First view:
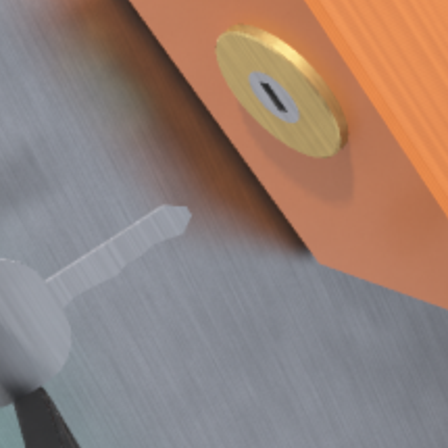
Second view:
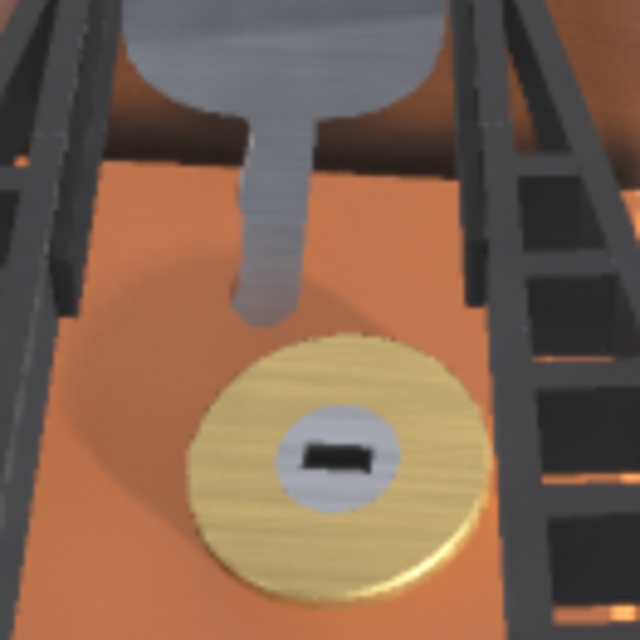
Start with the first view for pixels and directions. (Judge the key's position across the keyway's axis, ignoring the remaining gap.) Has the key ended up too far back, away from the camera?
No

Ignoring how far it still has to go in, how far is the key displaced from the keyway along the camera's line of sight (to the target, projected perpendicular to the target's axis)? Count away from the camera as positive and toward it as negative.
-1.1 mm

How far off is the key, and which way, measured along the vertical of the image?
5.1 mm toward the bottom

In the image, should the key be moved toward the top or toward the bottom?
Top

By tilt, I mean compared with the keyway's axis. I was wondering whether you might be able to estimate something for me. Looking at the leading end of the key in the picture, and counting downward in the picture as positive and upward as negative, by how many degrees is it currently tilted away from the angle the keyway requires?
+8°

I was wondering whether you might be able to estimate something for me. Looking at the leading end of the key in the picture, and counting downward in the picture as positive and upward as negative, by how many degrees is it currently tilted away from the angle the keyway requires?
+8°

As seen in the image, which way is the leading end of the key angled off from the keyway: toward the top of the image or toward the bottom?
bottom

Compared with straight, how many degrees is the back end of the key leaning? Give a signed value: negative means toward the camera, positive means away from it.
-3°
